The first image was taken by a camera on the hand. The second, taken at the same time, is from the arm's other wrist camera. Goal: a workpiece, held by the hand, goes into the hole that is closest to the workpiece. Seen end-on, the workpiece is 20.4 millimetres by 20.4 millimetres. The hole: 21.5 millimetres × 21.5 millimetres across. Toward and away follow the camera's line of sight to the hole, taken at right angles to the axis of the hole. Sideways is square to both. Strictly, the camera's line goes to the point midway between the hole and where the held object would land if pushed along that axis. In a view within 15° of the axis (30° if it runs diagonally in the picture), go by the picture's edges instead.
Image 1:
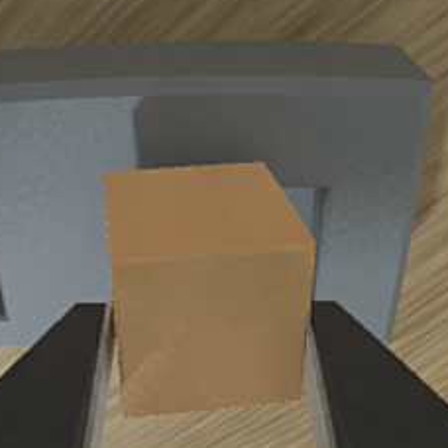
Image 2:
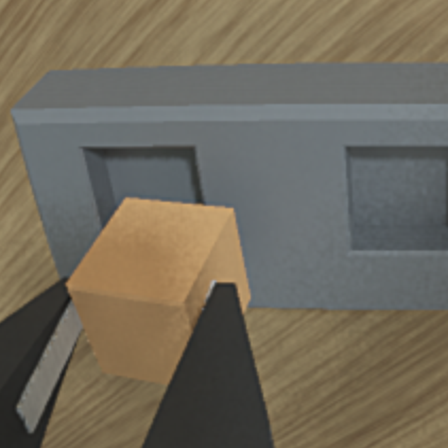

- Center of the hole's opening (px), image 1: (246, 256)
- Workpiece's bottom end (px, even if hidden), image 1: (184, 237)
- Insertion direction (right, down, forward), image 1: [0.07, -0.59, 0.81]
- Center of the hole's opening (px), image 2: (146, 201)
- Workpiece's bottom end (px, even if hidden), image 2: (190, 247)
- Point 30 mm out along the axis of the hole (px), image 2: (90, 309)
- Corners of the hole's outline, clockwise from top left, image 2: (80, 149), (193, 149), (210, 250), (105, 247)
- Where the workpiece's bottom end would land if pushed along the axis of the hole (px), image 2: (196, 230)
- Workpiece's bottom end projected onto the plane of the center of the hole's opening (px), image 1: (184, 218)

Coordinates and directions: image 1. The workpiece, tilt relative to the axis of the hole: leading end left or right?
Left

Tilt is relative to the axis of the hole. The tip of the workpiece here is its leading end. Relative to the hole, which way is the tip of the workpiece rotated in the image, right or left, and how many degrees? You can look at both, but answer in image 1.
Left, 8 degrees

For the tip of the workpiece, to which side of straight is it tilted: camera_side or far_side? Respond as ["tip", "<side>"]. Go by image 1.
["tip", "far_side"]

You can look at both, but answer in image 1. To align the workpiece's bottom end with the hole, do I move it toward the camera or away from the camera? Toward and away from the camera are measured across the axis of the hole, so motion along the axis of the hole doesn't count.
Away

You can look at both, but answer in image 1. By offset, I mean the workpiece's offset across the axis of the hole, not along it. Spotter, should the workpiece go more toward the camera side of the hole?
No

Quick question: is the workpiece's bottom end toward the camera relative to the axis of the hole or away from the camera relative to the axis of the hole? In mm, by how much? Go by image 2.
Away, 0.8 mm

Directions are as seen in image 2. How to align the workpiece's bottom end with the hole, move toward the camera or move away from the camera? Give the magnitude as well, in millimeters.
Toward, 0.8 mm
